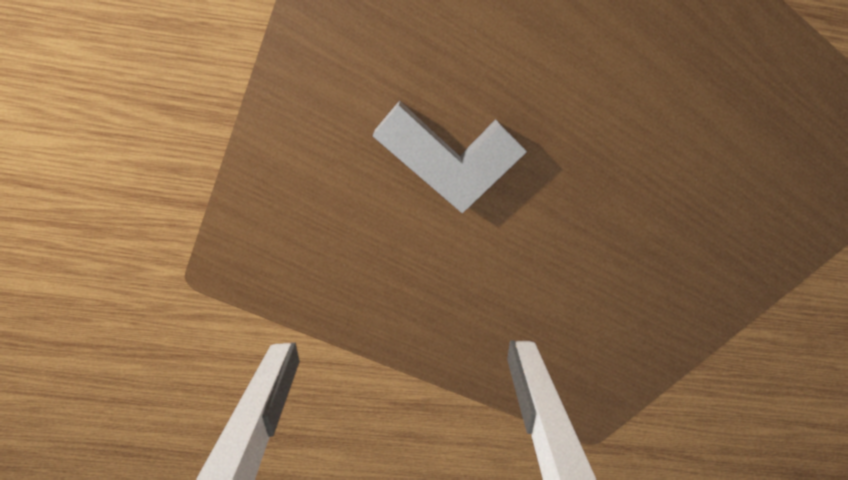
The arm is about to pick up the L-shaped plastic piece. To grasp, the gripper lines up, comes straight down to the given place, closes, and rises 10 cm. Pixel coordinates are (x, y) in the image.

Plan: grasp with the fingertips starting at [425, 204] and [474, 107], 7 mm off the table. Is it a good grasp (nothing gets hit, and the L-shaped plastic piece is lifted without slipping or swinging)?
Yes.
